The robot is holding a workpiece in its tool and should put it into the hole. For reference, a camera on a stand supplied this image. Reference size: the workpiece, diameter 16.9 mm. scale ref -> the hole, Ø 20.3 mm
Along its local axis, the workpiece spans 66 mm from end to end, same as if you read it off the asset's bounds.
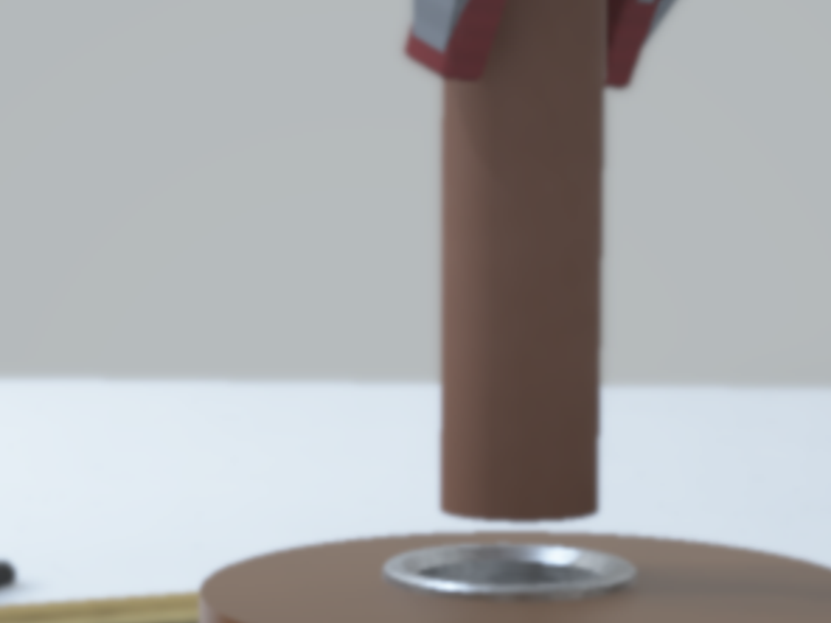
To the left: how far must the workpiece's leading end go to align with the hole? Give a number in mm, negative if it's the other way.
1.0

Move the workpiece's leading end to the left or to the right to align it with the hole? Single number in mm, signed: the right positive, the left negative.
-1.0

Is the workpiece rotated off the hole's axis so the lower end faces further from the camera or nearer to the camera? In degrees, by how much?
0°

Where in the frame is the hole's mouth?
[509, 564]

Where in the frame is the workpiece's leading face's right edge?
[598, 511]

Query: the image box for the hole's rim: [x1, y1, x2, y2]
[415, 548, 604, 582]

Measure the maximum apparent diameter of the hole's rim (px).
189 px

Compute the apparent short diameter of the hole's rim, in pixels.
34 px

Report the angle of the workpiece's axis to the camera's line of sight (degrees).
81°

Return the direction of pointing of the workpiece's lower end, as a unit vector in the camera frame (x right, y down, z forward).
[0.00, 0.99, 0.14]

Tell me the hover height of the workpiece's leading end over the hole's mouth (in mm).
6.0 mm

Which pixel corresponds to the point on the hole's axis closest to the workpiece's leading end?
[509, 508]

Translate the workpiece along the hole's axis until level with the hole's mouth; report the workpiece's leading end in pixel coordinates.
[518, 565]

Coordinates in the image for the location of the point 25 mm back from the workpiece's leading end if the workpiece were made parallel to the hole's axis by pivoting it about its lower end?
[521, 274]
